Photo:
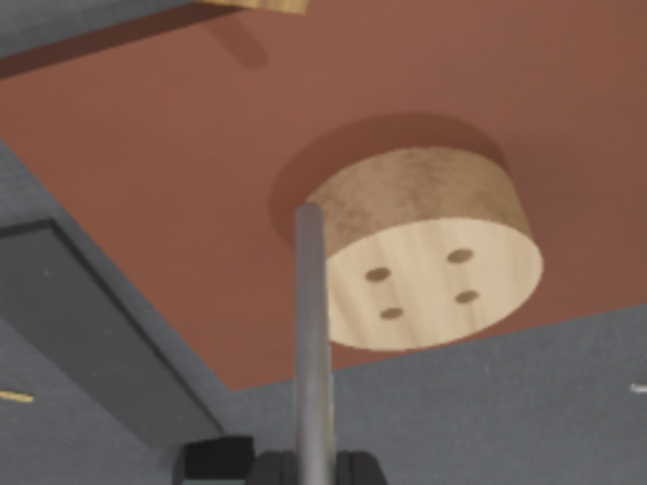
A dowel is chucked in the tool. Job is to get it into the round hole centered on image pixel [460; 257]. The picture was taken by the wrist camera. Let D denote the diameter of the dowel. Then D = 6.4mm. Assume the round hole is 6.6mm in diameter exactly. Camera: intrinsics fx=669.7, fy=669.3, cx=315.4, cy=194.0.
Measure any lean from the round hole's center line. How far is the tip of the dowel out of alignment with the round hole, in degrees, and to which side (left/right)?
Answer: 4 degrees, right
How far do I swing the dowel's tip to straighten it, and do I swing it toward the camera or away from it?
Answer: 2°, toward the camera
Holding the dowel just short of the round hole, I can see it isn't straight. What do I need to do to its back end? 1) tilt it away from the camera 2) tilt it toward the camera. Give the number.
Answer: 1
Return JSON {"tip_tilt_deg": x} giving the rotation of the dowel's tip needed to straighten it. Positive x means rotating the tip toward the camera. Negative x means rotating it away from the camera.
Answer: {"tip_tilt_deg": 2}
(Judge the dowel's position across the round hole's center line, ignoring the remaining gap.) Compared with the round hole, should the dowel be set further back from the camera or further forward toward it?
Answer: Further back
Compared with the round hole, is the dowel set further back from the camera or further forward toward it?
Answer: Further forward
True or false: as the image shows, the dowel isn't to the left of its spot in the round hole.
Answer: False
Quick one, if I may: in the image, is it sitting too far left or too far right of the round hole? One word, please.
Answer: left
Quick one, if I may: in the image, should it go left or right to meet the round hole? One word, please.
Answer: right
